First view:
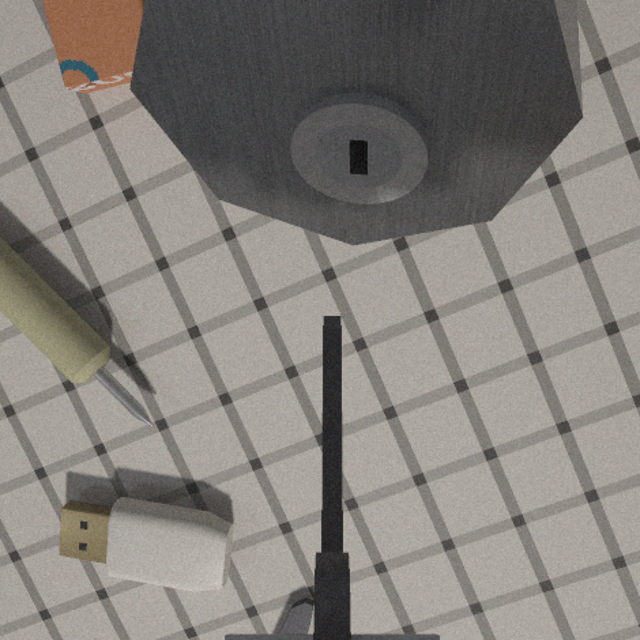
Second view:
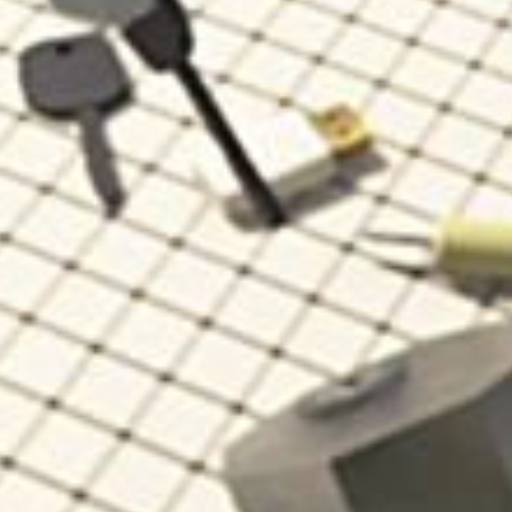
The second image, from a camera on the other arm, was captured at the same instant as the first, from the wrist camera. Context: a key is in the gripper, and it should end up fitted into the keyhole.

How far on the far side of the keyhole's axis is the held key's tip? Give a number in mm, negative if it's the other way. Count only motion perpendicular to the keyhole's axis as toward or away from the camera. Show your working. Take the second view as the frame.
The second view: tip at (280, 229), keyhole at (349, 383)
The first view: tip at (332, 320), keyhole at (358, 157)
Let g be the gap along the axis, d the offset away from the second view's camera, and s the offset to the right in the second view
s ≈ -0.3 mm
In the second view it looks 26.7 mm out along the axis: 0.98 g + 0.19 d = 26.7
In the first view it looks 19.8 mm out along the axis: 0.71 g + 0.68 d - 0.18 s = 19.8
Solving: g = 27.1 mm, d = 0.7 mm
Answer: 0.7
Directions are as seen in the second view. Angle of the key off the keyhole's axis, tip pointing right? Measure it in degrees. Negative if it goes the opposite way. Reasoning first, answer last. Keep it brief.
Tip at (280, 229)
30 mm back along its center line: (174, 58)
If it were straight, that would be at (200, 44)
The difference has a component of 29.2 px left
At about 6.54 px/mm, that's 29.2 / 6.54 = 4.5 mm
Its tail end leans asin(4.5 / 30) = 9° that way, so its tip points right
Answer: 9
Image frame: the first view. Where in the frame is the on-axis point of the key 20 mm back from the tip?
(332, 478)
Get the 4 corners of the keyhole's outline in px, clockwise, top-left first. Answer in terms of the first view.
(349, 139), (367, 140), (367, 174), (350, 173)
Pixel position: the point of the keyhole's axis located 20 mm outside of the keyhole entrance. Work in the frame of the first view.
(339, 270)
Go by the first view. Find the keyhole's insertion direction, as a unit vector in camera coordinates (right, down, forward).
[0.14, -0.83, 0.54]
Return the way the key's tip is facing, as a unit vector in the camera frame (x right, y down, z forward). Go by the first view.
[0.00, -0.86, 0.50]
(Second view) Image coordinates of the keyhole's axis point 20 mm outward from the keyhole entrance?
(300, 270)
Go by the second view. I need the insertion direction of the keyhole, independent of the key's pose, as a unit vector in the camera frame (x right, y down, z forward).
[0.39, 0.87, 0.32]
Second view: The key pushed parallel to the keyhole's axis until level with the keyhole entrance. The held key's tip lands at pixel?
(347, 383)
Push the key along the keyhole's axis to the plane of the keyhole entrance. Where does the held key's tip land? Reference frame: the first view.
(358, 160)
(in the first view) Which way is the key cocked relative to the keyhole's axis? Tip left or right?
left
